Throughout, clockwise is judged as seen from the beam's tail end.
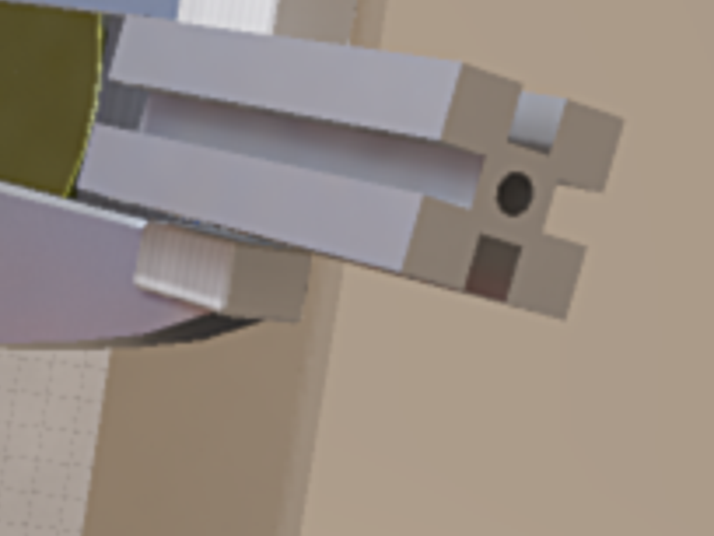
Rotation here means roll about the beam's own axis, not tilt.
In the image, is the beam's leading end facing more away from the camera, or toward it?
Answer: Toward
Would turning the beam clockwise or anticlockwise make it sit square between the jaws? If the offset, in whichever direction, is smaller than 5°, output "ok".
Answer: Clockwise
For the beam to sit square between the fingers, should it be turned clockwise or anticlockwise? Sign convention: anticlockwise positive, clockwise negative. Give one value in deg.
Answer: -7.6
